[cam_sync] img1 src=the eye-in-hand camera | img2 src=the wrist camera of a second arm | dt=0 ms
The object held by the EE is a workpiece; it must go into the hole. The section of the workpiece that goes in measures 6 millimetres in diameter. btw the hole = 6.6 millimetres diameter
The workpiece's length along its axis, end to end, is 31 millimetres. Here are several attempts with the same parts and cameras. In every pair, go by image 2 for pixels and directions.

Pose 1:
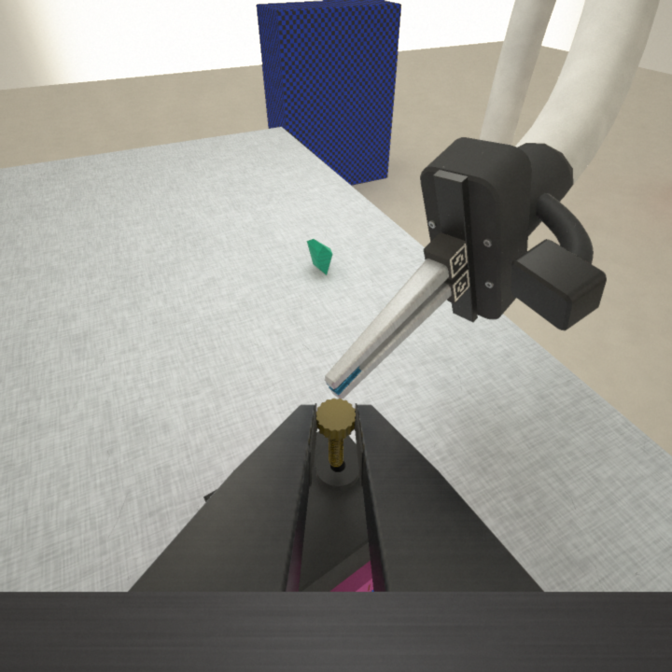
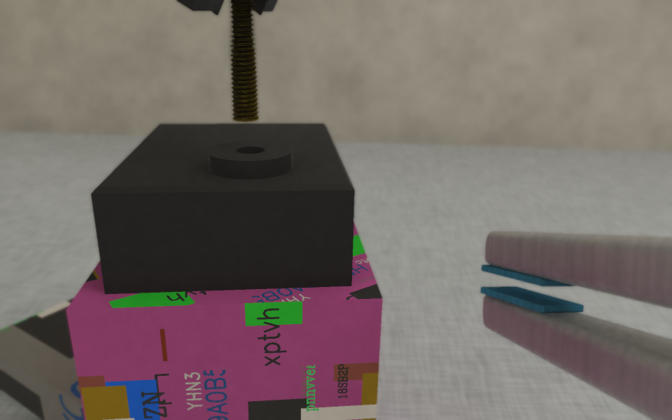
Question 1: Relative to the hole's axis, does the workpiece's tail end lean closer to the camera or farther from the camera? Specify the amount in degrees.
0 degrees
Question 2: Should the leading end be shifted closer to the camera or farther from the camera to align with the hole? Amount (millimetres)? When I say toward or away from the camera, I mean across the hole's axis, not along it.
1.6 mm closer

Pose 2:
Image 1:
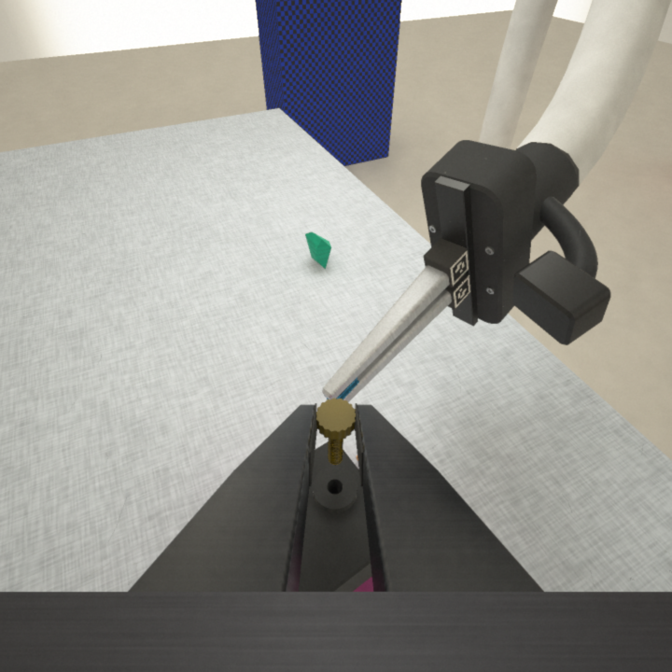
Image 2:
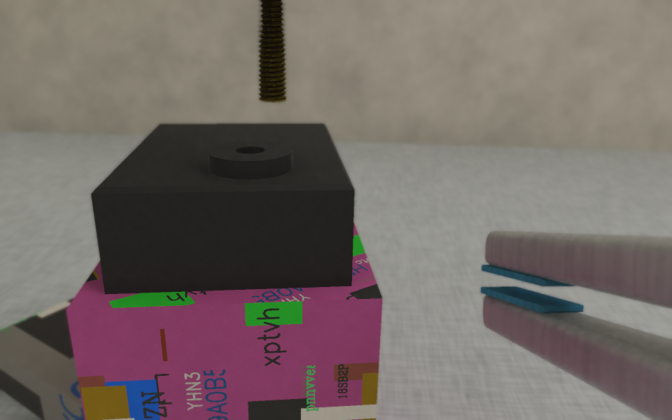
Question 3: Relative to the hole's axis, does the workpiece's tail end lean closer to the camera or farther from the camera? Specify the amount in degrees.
1 degree closer
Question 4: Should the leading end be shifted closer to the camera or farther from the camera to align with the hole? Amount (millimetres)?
3.9 mm farther

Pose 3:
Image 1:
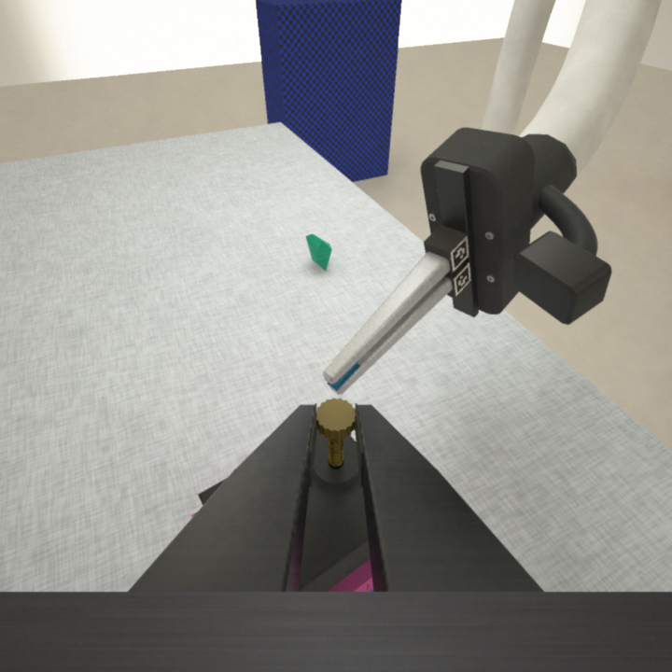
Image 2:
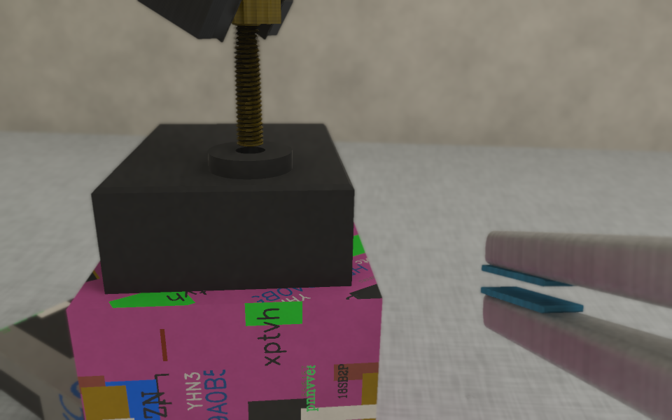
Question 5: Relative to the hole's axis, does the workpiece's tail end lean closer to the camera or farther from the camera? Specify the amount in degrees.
0 degrees
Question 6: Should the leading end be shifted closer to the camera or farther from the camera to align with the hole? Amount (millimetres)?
0.0 mm
